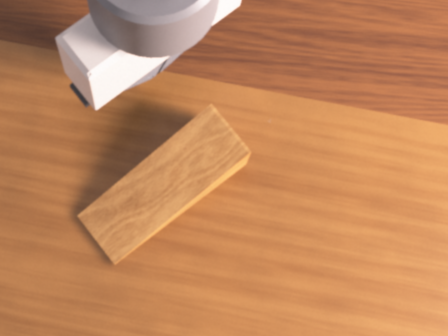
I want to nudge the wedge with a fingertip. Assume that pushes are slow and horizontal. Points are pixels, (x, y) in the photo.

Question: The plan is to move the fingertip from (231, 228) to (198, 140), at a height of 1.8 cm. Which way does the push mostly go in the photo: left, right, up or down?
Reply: up

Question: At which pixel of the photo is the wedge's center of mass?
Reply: (181, 172)

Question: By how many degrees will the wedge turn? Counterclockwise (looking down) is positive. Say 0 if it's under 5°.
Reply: 30
